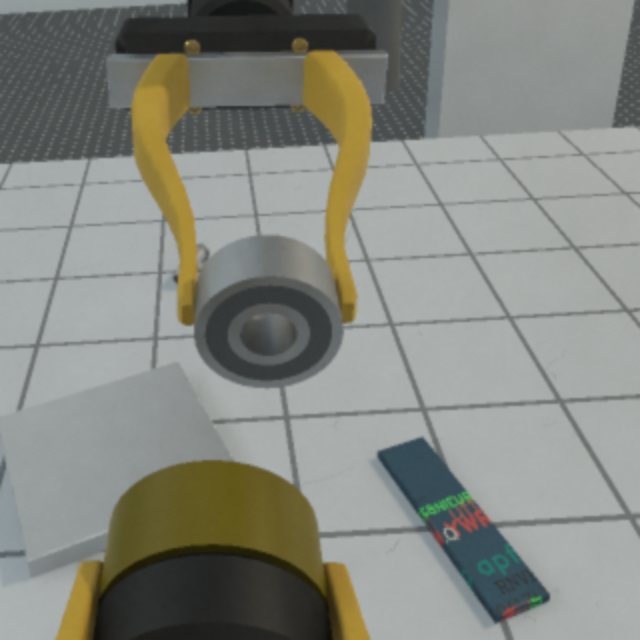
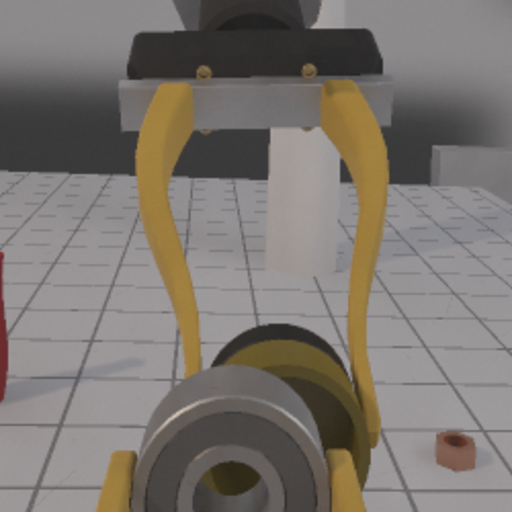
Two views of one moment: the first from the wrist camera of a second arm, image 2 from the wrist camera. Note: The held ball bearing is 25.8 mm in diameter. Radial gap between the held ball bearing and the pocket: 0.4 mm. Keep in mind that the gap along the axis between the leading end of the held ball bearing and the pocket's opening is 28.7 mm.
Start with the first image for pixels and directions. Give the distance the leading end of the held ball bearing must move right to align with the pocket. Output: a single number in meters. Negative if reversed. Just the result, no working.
-0.010
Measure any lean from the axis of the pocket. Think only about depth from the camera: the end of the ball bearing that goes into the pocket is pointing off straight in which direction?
Away from the camera
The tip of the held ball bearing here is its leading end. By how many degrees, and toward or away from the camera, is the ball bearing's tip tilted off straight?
3 degrees, away from the camera.
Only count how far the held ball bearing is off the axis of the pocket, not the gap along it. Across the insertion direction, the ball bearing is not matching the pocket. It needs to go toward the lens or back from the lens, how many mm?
Back from the lens, 13 mm.
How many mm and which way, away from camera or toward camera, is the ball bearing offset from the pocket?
13 mm toward the camera.
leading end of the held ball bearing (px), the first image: (268,335)
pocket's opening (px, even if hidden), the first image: (213,533)
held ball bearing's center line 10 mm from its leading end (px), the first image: (265,296)
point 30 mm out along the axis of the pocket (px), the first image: (214,386)
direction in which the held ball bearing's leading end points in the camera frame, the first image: [0.00, 0.50, -0.86]
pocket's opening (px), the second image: (284,453)
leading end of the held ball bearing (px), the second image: (231,459)
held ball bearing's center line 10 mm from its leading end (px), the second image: (231,494)
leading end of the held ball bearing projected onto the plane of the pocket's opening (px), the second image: (231,378)
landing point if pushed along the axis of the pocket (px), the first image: (280,471)
